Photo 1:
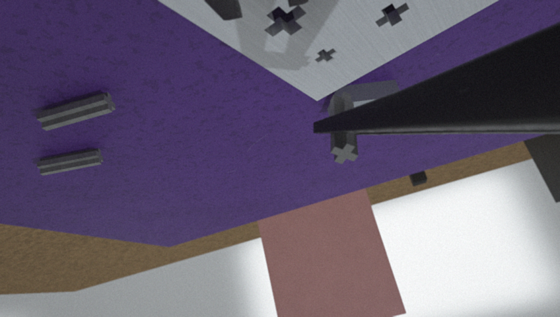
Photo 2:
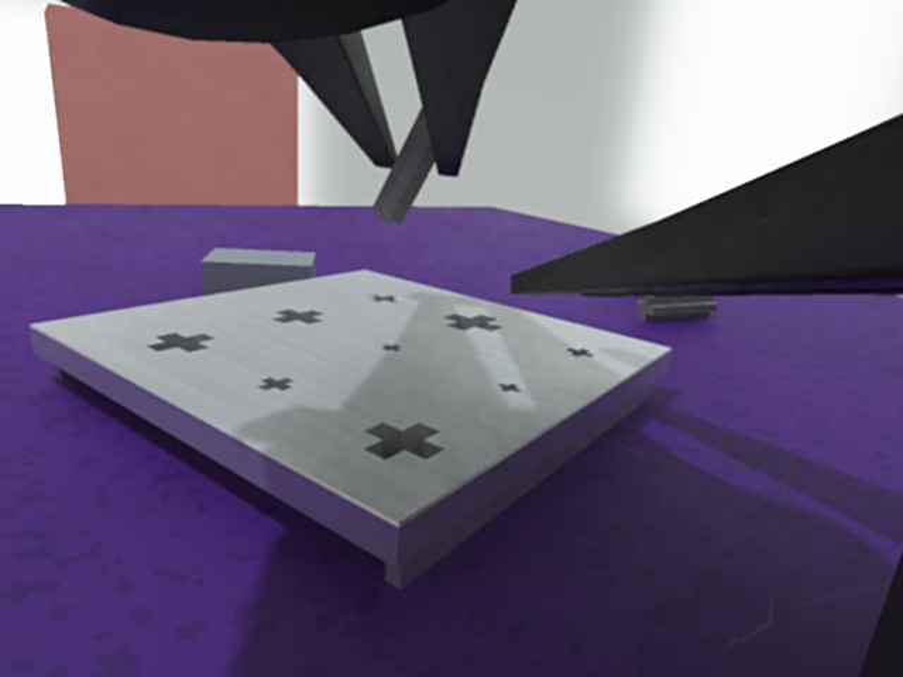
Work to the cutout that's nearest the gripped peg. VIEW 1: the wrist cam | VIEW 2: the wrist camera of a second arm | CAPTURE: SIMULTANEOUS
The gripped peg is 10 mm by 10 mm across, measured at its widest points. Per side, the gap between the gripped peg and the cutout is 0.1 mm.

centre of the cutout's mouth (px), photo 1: [325, 56]
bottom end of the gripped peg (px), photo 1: [341, 101]
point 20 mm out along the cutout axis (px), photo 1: [337, 91]
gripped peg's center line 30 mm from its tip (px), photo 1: [343, 144]
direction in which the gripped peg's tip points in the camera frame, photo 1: [0.09, -0.68, 0.73]
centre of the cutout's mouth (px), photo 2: [384, 297]
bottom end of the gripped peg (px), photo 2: [388, 214]
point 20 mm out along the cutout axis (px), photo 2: [387, 234]
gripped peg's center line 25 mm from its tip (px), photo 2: [424, 143]
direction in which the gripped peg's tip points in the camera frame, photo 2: [-0.47, 0.69, 0.55]
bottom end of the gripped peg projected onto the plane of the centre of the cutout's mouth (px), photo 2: [384, 298]
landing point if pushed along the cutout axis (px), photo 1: [326, 55]
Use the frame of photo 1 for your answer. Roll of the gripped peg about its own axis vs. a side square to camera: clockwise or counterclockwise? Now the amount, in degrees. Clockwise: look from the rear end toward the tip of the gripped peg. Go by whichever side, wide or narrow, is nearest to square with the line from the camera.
clockwise, 30 degrees
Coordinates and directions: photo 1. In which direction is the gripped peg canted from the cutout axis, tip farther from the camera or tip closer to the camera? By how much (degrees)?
farther, 30 degrees
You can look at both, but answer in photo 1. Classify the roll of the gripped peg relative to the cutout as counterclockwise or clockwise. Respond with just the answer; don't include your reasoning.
counterclockwise
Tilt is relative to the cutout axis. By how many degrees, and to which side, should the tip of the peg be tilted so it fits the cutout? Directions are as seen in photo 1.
9° to the left
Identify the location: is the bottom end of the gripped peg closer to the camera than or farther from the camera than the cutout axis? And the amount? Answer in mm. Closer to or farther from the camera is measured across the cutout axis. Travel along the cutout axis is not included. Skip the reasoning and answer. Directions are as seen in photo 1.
closer, 0.8 mm
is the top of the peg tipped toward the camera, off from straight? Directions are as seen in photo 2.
yes
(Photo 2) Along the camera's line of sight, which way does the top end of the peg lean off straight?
Toward the camera
